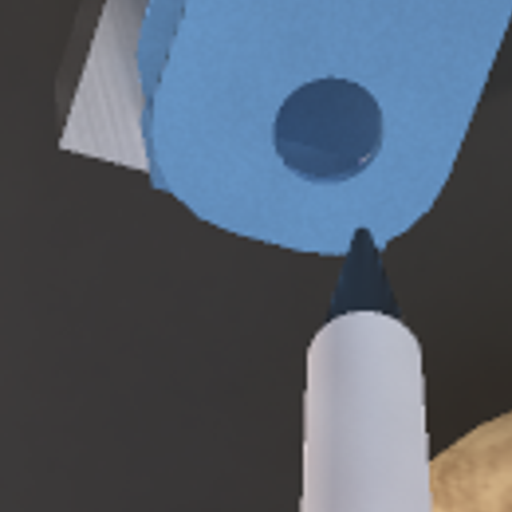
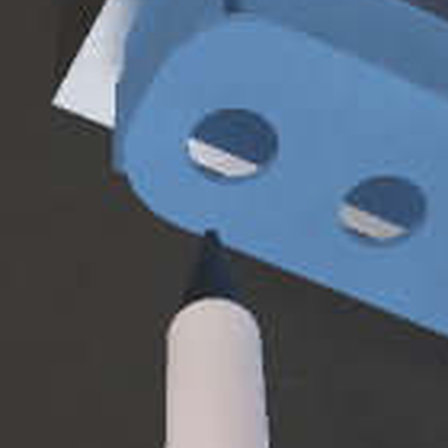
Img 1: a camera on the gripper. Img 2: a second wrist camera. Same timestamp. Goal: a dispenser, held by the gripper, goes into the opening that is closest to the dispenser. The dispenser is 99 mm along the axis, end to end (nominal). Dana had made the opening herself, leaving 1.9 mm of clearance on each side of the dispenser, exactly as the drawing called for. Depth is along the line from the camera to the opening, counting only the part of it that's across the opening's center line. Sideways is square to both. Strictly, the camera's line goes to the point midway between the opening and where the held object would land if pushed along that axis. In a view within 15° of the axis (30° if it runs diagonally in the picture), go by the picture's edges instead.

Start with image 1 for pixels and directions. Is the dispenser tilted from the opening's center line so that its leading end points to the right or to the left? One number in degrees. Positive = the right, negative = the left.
10
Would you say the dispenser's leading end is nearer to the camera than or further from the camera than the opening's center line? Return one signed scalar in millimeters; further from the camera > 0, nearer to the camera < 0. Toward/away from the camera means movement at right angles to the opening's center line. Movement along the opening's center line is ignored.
4.0
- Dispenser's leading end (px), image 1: x=362, y=235
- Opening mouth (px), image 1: x=329, y=131
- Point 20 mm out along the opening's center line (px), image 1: x=356, y=189
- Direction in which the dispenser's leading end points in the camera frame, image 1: [-0.03, -0.50, 0.87]
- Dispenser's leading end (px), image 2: x=210, y=235
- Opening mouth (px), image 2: x=233, y=147
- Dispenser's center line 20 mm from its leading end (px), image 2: x=212, y=303
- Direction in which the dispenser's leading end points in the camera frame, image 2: [-0.03, -0.50, 0.87]
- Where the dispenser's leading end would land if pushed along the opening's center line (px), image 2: x=204, y=146
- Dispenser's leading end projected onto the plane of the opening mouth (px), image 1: x=331, y=164
